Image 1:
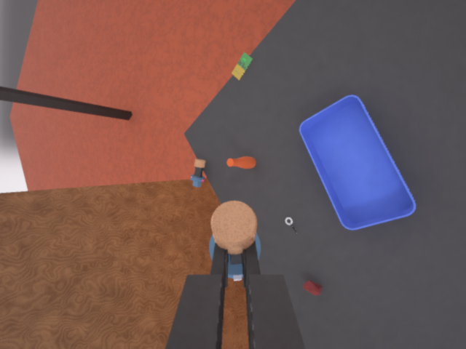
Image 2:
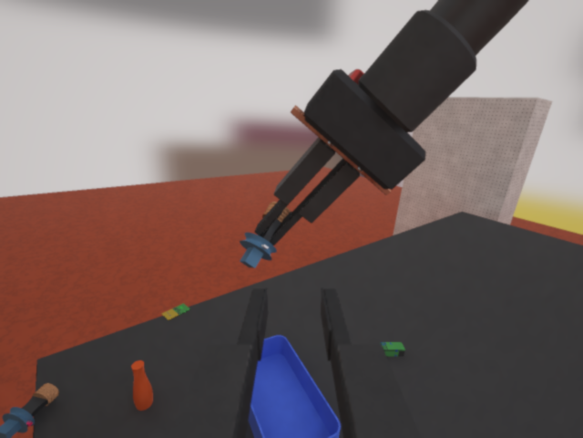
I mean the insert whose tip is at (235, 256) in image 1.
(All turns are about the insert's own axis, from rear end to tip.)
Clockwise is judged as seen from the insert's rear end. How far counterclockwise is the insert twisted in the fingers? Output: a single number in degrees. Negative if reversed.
5.1
